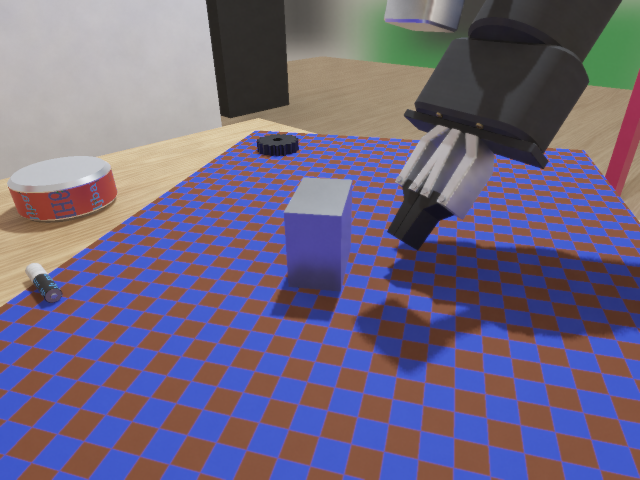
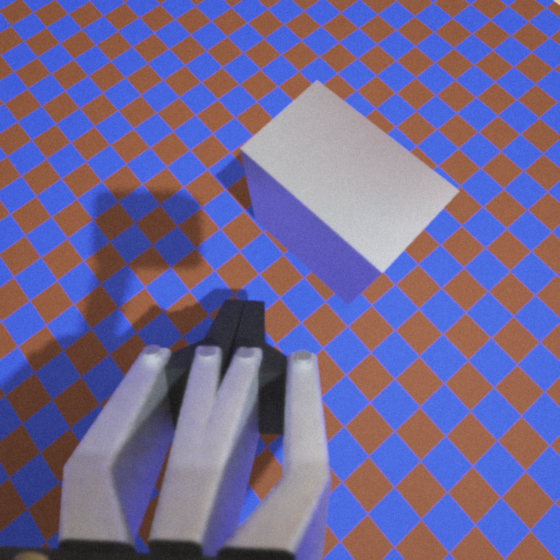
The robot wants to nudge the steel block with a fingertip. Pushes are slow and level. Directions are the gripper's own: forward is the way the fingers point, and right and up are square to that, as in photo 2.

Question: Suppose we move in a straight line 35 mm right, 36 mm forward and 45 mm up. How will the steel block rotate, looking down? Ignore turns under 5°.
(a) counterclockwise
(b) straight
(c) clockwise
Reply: c
